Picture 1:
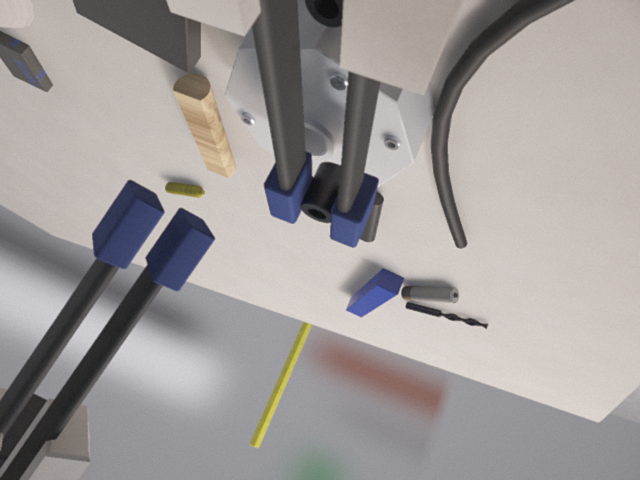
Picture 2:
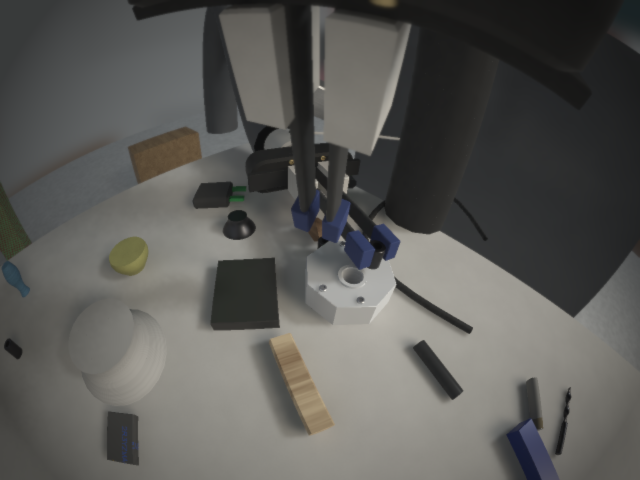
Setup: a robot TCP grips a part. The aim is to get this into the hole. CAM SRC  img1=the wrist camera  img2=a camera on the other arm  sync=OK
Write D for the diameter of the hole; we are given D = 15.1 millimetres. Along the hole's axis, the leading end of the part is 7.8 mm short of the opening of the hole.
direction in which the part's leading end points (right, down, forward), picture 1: [0.38, -0.86, 0.33]
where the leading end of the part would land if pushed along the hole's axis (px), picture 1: (343, 155)
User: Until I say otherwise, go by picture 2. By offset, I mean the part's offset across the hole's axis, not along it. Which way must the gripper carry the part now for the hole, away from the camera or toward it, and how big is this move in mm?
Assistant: Toward the camera, 9.8 mm.
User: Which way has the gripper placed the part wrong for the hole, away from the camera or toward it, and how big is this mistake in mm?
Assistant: Away from the camera, 9.8 mm.
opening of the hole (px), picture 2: (352, 275)
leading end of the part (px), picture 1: (335, 172)
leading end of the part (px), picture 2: (371, 262)
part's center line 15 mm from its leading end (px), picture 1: (319, 208)
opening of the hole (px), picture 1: (306, 141)
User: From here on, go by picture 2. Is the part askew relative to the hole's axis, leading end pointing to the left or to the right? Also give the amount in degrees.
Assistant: left, 1.4 degrees
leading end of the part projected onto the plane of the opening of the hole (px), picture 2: (369, 270)
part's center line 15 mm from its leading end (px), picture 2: (376, 248)
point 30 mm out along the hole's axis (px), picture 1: (270, 210)
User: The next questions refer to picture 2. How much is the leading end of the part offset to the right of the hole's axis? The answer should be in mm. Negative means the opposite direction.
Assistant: 10.7
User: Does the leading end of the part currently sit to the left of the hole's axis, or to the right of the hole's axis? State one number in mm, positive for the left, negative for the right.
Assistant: -10.7
